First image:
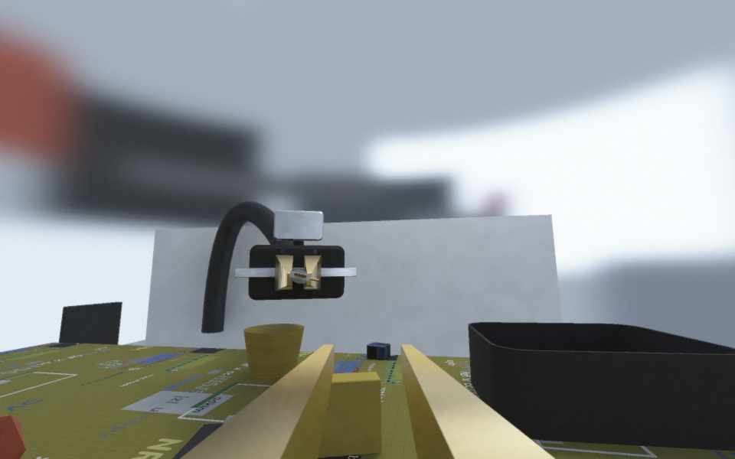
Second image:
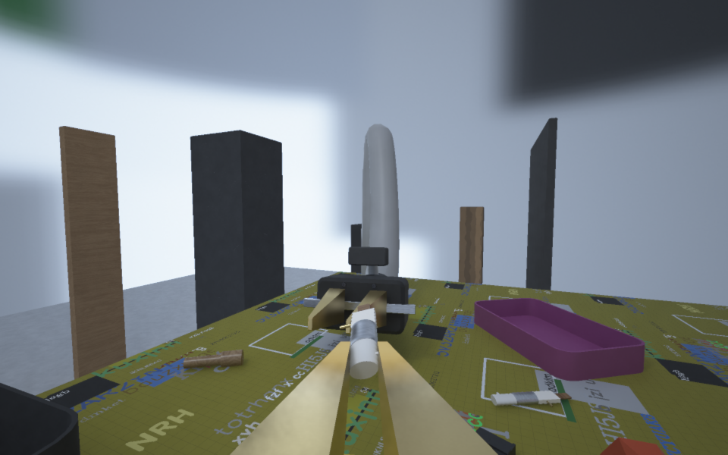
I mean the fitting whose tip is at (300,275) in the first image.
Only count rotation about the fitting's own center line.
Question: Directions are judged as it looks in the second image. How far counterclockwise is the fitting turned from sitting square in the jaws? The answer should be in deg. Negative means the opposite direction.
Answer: +14

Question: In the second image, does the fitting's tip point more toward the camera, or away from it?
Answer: Away
